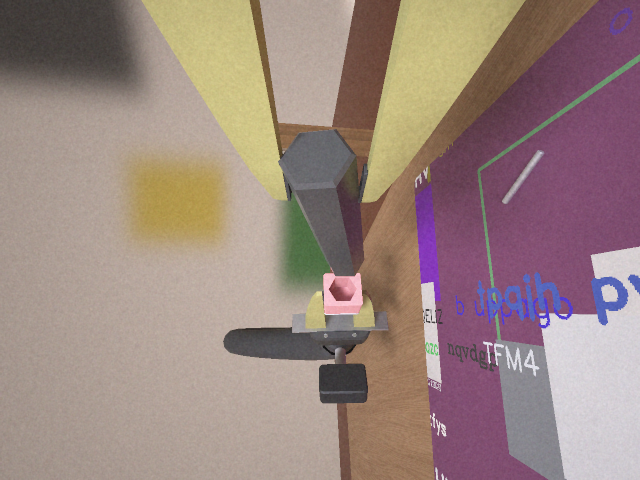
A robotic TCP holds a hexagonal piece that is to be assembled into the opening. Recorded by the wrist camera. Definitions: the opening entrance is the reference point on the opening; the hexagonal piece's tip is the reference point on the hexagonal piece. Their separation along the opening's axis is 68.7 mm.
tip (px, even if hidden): x=345, y=260
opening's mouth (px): x=342, y=289
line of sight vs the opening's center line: 19 deg
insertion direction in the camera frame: [0.02, 0.46, 0.89]
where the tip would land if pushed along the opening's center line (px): x=340, y=295
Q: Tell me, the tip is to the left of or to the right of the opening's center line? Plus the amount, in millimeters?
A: left, 1.2 mm
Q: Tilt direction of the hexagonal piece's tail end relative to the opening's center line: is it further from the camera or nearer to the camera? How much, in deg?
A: nearer, 8 deg
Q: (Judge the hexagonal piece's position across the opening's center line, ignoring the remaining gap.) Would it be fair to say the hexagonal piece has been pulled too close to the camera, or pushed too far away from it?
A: pulled
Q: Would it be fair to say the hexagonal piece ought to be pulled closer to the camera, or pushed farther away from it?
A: pushed
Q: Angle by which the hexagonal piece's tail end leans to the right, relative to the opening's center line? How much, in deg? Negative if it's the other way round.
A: -7
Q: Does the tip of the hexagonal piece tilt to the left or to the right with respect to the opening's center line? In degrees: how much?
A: right, 7 deg
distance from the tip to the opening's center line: 5.7 mm
